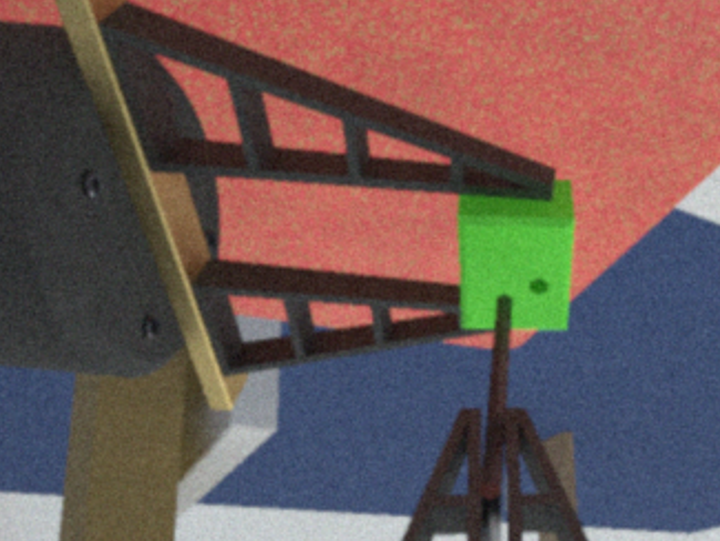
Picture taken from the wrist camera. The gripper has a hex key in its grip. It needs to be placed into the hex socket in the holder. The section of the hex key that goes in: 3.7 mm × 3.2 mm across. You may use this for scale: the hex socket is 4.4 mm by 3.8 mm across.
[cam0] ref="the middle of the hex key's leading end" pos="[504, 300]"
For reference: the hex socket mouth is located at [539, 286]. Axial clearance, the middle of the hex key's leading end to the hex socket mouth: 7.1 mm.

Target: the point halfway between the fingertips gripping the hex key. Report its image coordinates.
[493, 421]
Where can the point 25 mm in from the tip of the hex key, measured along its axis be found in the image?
[499, 378]
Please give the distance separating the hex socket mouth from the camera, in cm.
17.0 cm
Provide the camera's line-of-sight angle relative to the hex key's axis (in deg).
33
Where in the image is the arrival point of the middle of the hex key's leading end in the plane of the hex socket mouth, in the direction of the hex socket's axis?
[504, 279]
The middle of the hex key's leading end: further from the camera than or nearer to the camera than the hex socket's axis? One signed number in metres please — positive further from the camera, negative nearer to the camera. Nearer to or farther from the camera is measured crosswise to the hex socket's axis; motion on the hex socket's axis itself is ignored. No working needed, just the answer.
-0.002
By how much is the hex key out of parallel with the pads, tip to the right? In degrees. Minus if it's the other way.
+3
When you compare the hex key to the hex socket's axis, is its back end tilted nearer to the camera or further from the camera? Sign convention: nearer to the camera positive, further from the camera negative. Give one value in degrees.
+4
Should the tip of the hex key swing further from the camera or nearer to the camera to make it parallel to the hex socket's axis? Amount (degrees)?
4° nearer
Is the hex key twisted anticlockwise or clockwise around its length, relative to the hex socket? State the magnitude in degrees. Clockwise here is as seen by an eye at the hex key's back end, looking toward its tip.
Can't tell exactly from this view: probably between 14° clockwise and 22° anticlockwise. I'd look again from closer, or from another side.
